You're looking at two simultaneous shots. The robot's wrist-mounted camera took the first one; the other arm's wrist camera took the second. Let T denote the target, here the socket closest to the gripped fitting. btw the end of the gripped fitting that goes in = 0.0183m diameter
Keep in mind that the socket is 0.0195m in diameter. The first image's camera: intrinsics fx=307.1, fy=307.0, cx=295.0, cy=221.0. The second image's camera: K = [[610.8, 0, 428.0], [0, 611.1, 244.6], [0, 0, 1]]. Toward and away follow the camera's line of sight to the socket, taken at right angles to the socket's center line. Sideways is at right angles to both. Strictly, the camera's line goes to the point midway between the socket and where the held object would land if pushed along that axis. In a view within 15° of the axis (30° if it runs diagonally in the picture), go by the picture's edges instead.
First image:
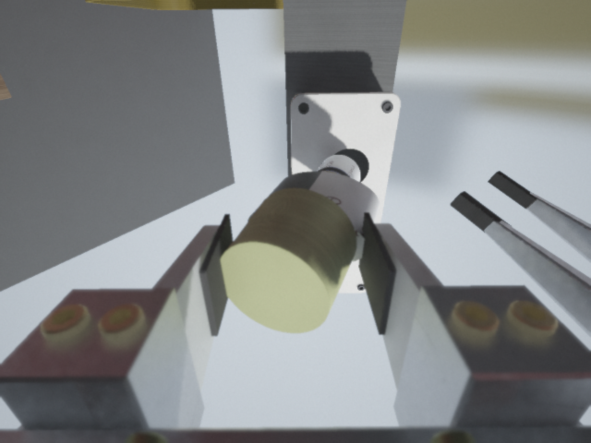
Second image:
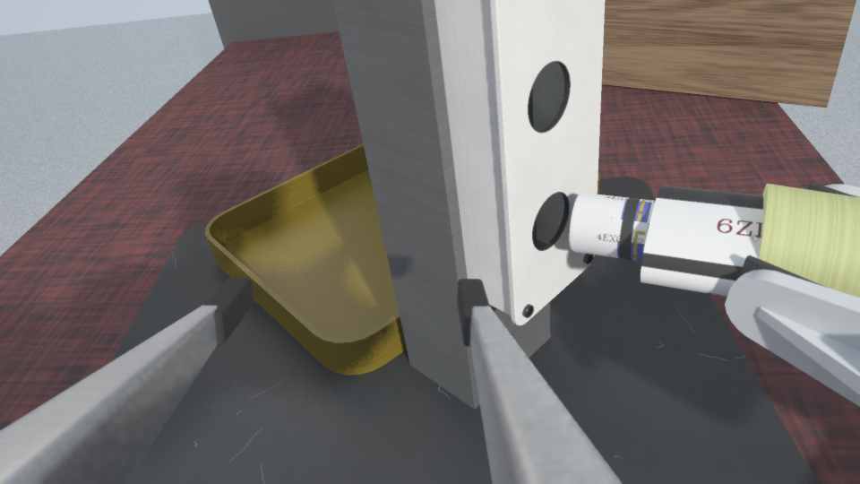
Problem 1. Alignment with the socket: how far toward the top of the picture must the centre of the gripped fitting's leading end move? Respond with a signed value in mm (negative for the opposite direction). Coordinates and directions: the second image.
-2.7

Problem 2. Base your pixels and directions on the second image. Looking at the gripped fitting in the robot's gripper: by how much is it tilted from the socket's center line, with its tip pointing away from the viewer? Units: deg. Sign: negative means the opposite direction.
-15

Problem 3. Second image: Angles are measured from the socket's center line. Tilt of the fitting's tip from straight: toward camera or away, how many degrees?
Toward, 15°

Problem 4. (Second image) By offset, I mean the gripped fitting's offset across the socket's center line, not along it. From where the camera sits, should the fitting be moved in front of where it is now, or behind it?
in front

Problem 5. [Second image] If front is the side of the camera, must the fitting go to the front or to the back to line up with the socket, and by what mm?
To the front, 3.7 mm.

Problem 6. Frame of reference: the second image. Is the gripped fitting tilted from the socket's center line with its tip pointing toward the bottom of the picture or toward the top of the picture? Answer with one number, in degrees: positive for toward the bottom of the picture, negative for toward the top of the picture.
13
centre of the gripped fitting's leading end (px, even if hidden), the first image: [340, 173]
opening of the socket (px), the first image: [348, 168]
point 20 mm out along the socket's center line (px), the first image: [355, 188]
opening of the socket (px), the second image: [551, 221]
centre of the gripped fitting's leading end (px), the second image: [576, 221]
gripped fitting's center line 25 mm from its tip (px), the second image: [661, 233]
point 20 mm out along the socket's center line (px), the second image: [607, 243]
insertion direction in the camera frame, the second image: [-0.70, -0.35, 0.62]
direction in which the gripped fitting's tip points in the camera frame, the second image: [-0.90, -0.15, 0.41]
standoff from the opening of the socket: 6.2 mm
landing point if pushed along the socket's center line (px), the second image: [559, 215]
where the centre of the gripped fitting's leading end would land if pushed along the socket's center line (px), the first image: [338, 168]
